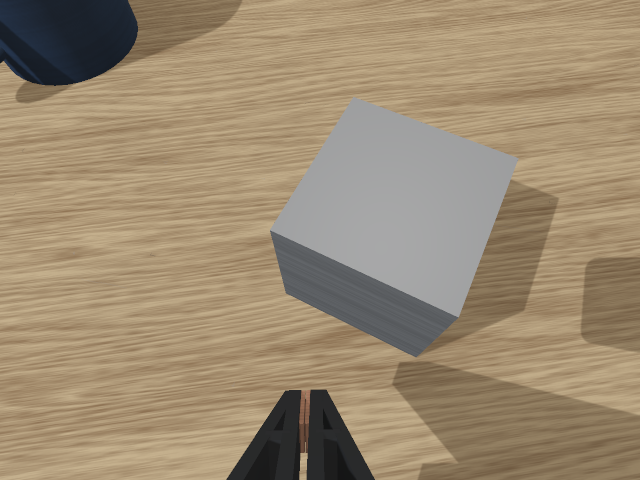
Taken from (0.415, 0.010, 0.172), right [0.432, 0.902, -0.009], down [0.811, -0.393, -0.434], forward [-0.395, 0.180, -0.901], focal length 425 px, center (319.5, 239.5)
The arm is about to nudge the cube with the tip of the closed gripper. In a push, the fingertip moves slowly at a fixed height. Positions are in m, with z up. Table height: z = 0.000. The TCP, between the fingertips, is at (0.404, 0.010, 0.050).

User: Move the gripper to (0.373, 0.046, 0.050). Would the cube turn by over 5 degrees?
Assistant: No

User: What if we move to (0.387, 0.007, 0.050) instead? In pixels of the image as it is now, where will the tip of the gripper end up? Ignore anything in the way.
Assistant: (269, 348)

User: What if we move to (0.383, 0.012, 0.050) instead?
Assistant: (282, 329)
